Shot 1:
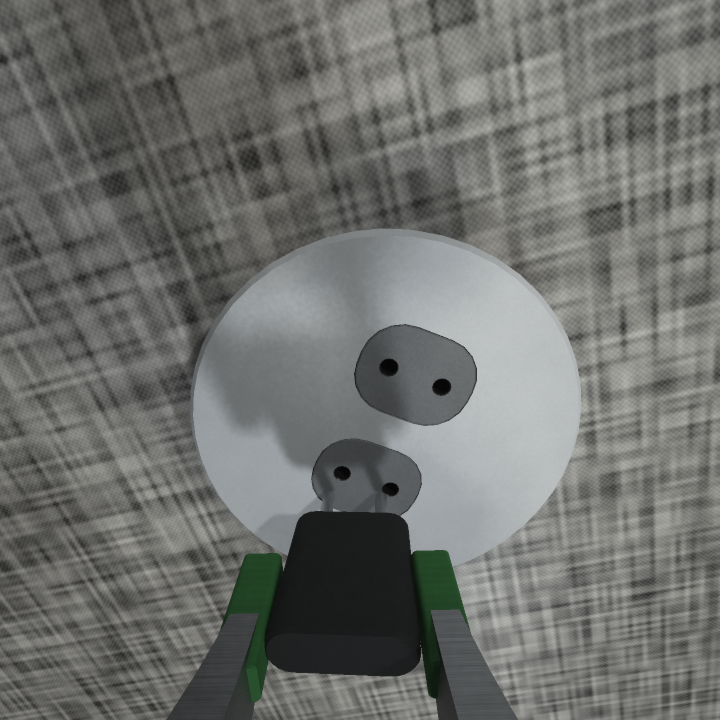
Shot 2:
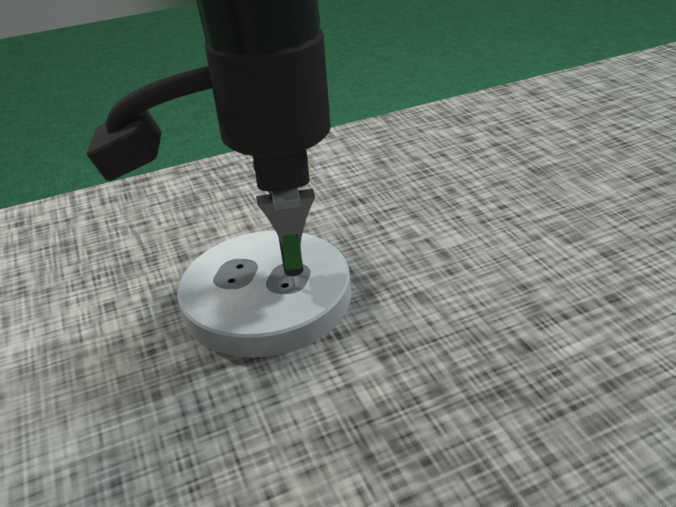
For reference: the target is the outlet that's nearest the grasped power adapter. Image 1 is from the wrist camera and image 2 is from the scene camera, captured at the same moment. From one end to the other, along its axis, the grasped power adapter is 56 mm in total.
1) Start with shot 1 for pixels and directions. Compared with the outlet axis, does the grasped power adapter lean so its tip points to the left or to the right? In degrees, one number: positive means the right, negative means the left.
+2

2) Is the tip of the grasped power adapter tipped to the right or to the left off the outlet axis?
right

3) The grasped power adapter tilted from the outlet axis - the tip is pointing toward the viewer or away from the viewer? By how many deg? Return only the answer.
away, 1°

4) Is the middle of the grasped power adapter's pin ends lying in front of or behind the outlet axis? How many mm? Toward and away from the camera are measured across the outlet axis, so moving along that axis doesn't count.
behind, 5.1 mm

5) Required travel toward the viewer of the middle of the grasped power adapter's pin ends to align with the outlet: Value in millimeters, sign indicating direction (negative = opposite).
+5.1

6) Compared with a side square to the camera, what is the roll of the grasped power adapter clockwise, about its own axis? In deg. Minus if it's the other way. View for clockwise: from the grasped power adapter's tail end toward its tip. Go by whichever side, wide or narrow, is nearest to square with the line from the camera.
-5

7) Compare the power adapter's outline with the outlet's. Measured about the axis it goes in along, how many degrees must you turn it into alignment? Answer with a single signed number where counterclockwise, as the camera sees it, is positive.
-22 degrees

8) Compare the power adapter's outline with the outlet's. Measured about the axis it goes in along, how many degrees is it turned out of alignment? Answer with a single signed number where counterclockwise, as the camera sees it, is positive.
+22 degrees
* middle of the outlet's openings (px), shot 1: (366, 481)
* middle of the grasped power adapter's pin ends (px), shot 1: (355, 495)
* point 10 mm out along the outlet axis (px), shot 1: (366, 500)
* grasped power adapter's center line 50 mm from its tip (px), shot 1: (343, 631)
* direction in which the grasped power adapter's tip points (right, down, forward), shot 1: [0.05, -0.32, 0.95]
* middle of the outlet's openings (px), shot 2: (288, 278)
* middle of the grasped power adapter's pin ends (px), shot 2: (295, 278)
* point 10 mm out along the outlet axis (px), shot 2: (286, 267)
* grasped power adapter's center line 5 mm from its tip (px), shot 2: (294, 273)
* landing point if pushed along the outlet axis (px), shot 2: (295, 280)
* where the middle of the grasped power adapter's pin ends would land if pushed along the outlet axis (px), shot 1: (355, 492)
